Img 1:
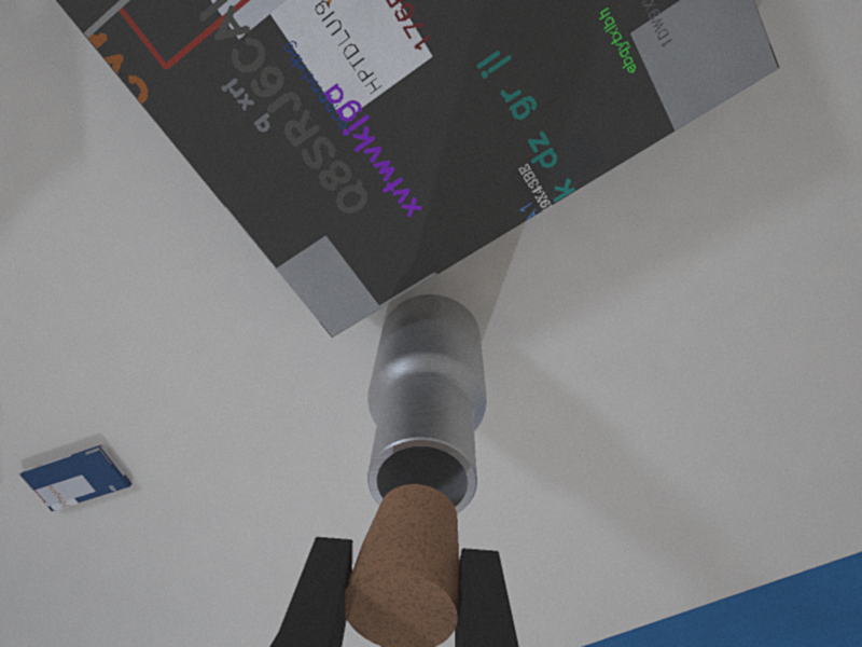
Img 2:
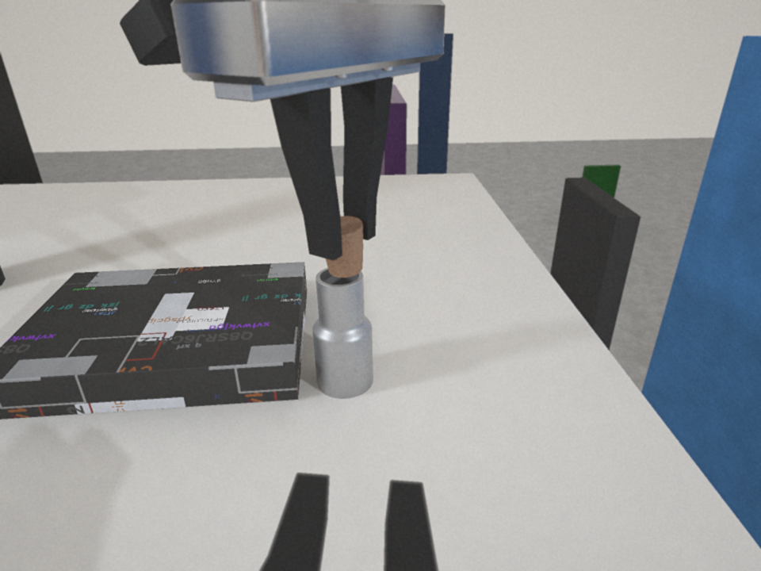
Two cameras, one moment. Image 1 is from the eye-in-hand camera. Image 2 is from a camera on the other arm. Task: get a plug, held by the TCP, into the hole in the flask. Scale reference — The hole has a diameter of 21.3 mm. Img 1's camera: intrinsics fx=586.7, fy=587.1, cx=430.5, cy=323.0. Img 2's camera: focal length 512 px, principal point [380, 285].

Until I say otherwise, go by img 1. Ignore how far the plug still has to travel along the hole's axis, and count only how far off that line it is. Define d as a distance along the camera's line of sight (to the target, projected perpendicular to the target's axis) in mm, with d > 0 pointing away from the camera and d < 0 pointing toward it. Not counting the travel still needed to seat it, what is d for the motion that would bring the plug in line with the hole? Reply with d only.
-4.7
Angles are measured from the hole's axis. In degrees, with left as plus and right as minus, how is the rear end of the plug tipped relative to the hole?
+5°
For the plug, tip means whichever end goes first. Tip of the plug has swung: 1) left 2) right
2
